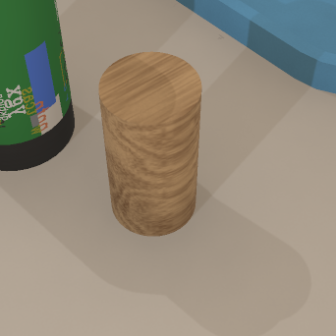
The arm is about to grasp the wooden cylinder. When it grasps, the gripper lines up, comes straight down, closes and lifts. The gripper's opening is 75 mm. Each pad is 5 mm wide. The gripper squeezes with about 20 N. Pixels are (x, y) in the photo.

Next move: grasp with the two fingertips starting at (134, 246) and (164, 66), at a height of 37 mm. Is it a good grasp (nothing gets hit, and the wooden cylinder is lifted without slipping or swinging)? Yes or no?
Yes
